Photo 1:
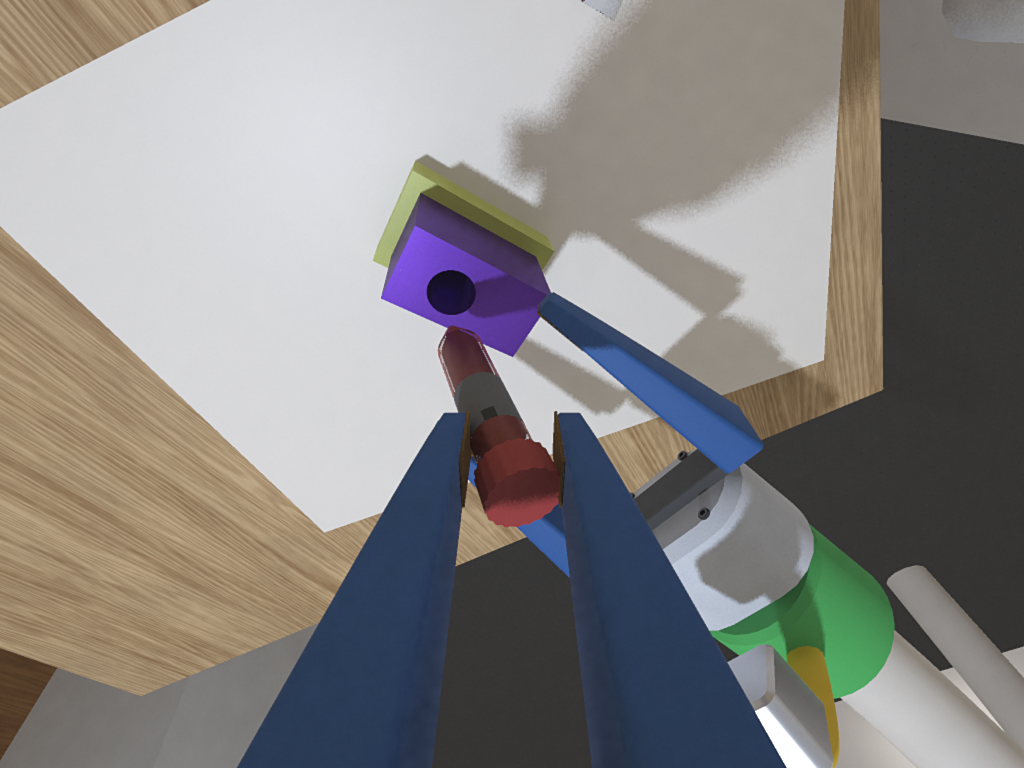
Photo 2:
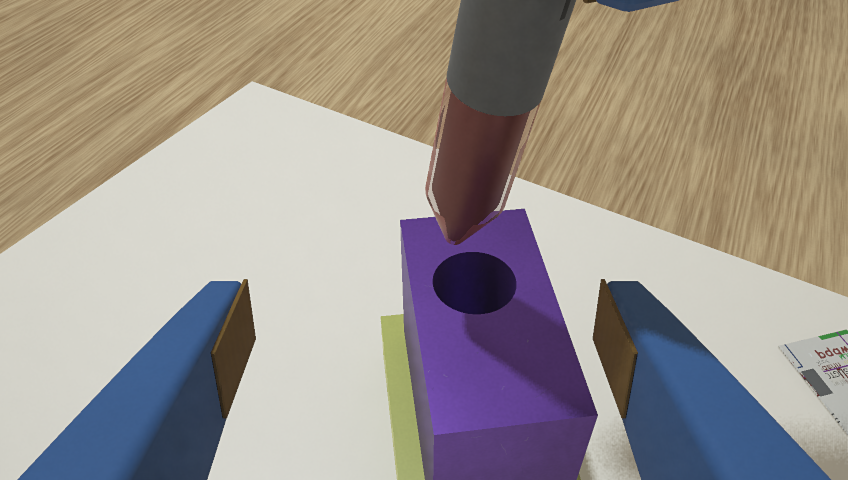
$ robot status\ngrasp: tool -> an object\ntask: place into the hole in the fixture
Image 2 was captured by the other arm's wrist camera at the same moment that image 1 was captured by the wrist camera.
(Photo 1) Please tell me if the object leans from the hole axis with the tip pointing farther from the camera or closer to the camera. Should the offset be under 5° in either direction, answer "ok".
ok
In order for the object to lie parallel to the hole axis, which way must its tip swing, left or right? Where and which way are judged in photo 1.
right
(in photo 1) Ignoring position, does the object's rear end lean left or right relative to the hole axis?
right
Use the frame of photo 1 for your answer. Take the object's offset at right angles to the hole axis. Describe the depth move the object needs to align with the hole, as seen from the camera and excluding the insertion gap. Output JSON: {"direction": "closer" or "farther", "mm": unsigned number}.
{"direction": "closer", "mm": 7}
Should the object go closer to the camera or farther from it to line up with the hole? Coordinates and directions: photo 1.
Closer
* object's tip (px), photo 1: (451, 330)
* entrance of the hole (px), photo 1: (451, 293)
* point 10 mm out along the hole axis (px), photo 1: (451, 304)
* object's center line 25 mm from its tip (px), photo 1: (466, 364)
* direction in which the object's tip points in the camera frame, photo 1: [-0.30, -0.56, 0.77]
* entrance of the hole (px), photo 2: (474, 281)
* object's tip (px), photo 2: (454, 237)
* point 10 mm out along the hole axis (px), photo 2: (476, 252)
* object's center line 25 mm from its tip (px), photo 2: (475, 156)
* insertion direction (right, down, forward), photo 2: [0.00, 0.71, 0.70]
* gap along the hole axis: 18 mm
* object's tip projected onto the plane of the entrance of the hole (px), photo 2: (451, 293)
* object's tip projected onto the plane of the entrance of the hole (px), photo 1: (451, 308)
